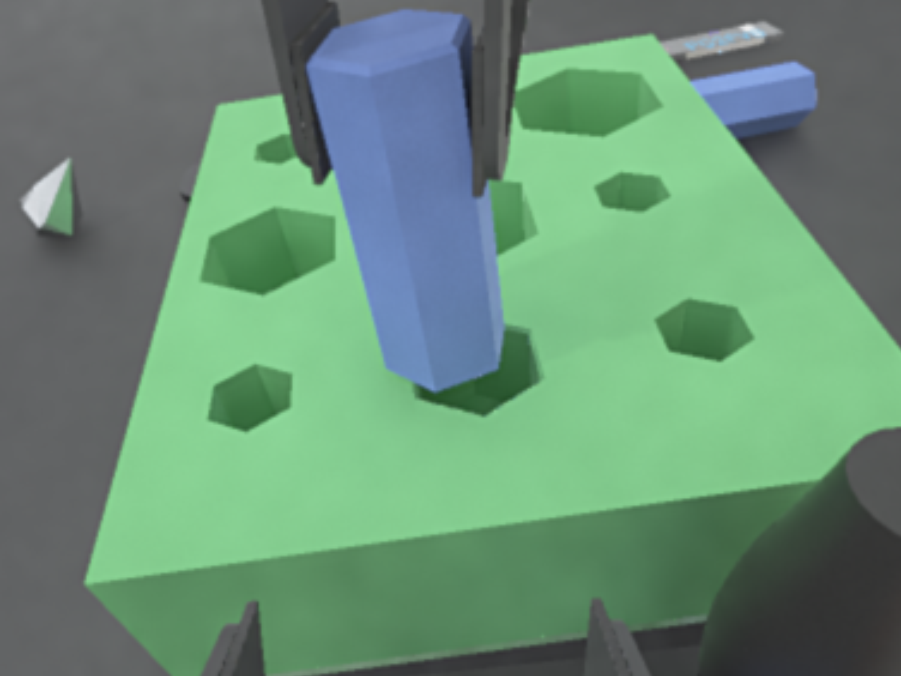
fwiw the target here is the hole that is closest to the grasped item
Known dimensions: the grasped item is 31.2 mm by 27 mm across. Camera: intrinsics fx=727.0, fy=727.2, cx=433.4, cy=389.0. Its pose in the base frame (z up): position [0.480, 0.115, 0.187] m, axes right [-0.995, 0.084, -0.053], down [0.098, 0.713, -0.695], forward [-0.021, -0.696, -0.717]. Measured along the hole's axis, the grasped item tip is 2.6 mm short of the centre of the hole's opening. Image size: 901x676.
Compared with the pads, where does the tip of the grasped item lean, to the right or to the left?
right
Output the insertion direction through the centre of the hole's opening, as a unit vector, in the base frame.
[-0.07, 0.00, -1.00]
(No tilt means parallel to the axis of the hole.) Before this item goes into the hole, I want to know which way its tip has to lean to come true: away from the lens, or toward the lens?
Away from the lens
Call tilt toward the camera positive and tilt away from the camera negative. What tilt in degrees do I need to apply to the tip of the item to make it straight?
-3°
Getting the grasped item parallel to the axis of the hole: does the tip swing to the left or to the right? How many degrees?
1° left
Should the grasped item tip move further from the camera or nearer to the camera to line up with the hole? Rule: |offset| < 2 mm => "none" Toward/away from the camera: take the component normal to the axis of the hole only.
nearer
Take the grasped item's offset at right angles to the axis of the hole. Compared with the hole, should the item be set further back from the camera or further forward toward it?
Further forward
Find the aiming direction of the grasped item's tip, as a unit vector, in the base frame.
[-0.09, 0.06, -0.99]
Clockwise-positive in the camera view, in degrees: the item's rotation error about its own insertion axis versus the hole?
14°
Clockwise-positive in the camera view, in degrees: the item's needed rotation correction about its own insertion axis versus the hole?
-14°
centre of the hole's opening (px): (474, 362)
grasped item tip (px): (446, 351)
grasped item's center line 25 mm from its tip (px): (430, 265)
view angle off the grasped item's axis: 50°
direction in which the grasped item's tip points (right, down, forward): [0.15, 0.72, 0.67]
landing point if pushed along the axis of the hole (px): (447, 358)
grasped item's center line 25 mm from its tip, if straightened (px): (434, 268)
